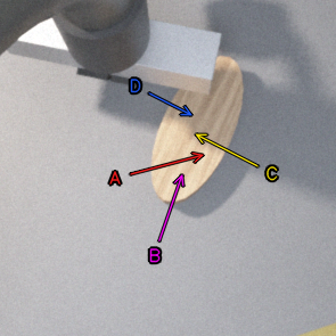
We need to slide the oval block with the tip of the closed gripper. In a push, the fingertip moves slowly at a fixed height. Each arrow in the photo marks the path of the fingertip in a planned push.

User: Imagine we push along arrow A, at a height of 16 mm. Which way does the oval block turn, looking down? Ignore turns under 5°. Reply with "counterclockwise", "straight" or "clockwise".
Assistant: counterclockwise
